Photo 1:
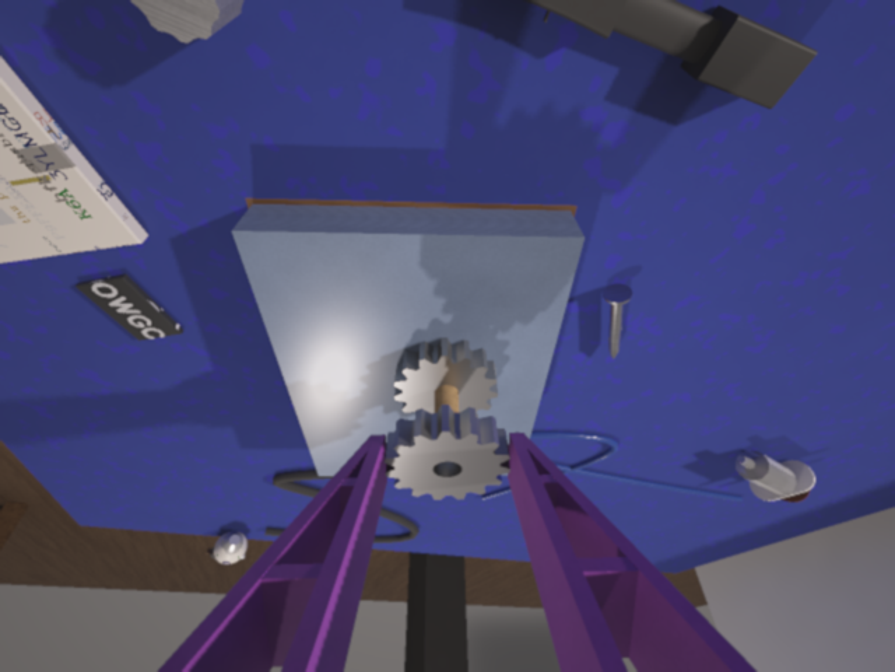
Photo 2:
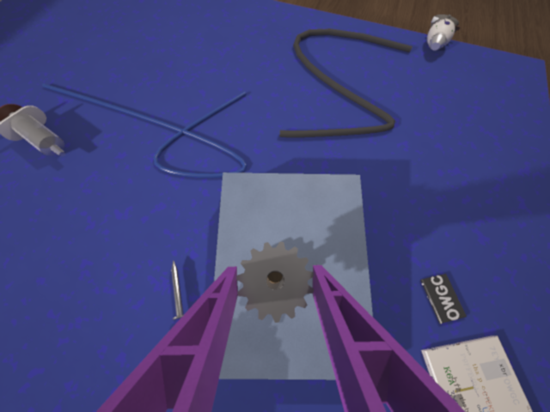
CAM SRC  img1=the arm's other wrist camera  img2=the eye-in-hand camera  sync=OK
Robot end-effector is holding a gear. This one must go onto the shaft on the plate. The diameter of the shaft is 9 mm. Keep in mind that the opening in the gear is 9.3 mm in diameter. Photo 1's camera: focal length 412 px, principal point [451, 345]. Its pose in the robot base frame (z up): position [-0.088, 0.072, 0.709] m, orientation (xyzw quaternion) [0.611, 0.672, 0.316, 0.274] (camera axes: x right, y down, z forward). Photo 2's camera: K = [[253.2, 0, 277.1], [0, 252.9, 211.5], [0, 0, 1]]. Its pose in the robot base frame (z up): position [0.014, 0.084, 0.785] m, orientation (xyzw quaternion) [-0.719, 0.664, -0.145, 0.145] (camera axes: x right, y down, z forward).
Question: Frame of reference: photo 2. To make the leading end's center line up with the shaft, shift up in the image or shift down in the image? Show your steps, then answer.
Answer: Leading end at [275, 280], shaft at [275, 274]
Gap along the axis ≈ 4.7 mm
Pushed straight on, it lands at [275, 280]
Its miss has a component of 6.7 px down in the image
Scale that way ≈ 1.85 px/mm
Offset = 6.7 / 1.85 = 3.6 mm
So: Up

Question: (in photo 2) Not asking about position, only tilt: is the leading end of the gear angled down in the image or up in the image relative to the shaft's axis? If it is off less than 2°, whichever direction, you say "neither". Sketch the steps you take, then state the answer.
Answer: Leading end at [275, 280]
10 mm back along its center line: [275, 280]
If it were straight, that would be at [275, 280]
The difference has a component of 0.0 px down in the image
At about 2.07 px/mm, that's 0.0 / 2.07 = 0.0 mm
Its tail end leans asin(0.0 / 10) = 0° that way
So: neither
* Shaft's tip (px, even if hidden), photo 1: [446, 437]
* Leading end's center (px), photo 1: [447, 443]
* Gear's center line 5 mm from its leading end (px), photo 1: [447, 456]
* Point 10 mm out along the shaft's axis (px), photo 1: [447, 463]
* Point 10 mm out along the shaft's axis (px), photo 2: [275, 273]
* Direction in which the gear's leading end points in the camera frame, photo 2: [-0.02, 0.29, 0.96]
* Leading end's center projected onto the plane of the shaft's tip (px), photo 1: [446, 431]
